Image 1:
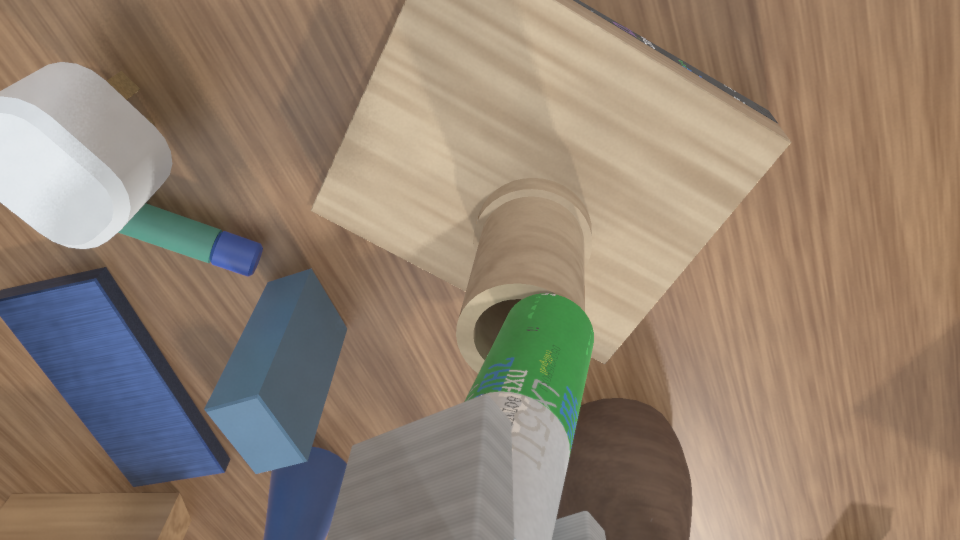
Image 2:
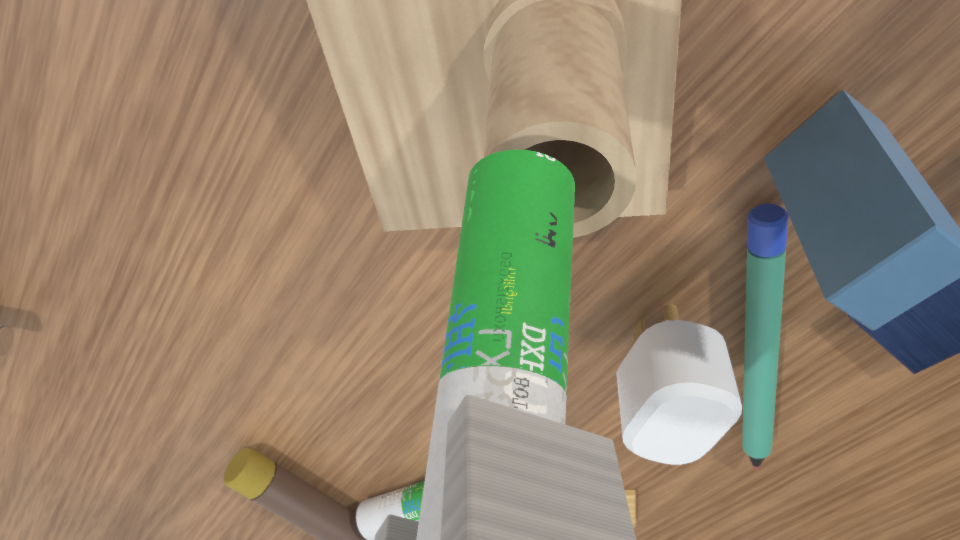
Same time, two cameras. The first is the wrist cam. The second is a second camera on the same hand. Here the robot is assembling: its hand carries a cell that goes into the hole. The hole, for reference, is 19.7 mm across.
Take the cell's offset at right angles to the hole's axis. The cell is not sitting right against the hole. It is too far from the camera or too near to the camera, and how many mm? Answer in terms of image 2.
Too near to the camera, by 3 mm.

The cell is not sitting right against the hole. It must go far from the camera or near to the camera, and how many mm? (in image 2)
Far from the camera, by 3 mm.

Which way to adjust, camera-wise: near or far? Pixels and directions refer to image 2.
Far.

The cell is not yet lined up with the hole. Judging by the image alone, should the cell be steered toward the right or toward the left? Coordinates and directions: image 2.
Toward the right

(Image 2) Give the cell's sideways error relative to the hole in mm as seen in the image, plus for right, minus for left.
-6 mm

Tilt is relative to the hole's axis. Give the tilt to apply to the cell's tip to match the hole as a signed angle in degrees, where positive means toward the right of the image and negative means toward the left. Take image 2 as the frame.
-3°

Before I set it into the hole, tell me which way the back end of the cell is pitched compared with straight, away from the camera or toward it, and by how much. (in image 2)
Away from the camera by 11°
